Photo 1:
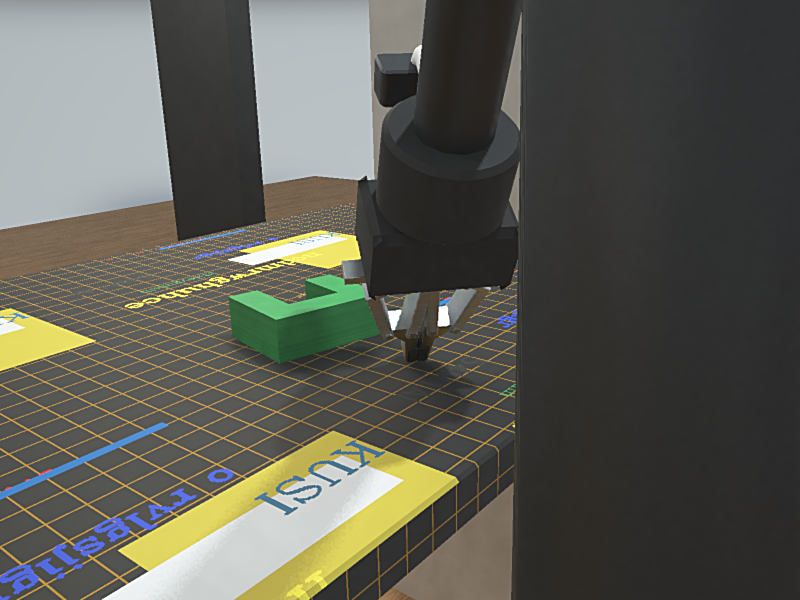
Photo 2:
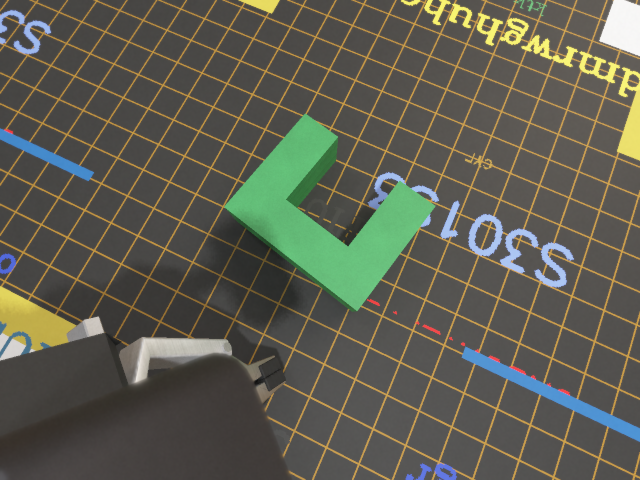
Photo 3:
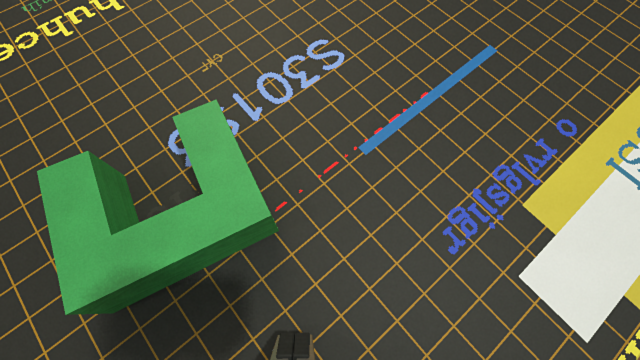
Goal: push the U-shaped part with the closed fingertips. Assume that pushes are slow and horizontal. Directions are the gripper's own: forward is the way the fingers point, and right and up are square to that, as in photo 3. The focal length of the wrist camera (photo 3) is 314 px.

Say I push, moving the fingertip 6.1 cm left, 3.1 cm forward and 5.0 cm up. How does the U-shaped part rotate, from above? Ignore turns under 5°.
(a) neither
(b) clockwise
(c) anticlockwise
a

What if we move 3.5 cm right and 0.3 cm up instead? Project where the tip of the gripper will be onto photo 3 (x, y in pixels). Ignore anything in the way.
[373, 343]

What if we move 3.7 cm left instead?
[212, 350]

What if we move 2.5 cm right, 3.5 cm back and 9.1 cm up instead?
[369, 155]
